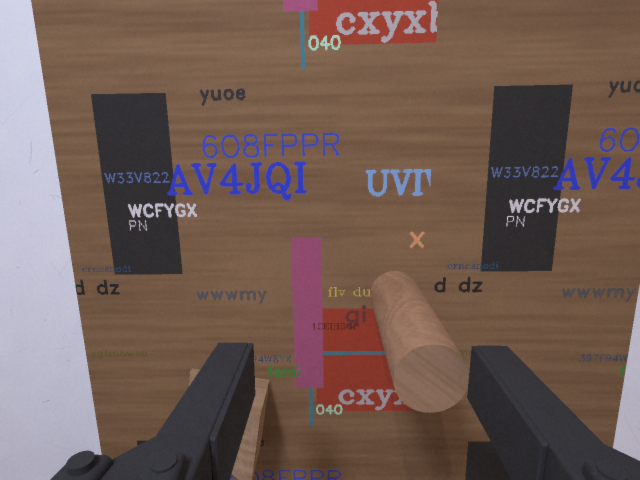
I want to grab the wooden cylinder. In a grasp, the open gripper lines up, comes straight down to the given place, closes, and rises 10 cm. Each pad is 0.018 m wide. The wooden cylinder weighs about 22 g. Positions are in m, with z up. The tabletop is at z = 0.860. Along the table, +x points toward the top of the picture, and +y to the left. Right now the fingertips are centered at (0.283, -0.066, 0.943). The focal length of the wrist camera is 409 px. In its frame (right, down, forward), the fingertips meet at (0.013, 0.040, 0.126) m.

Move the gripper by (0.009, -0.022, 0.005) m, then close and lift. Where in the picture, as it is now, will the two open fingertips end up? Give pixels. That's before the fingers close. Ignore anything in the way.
(326, 352) and (554, 355)

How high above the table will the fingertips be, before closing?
0.087 m

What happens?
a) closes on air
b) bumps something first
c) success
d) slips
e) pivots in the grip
a

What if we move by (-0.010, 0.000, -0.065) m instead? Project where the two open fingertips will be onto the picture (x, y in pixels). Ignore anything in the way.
(280, 316) and (421, 317)

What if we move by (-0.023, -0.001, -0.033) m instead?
(274, 377) and (439, 379)
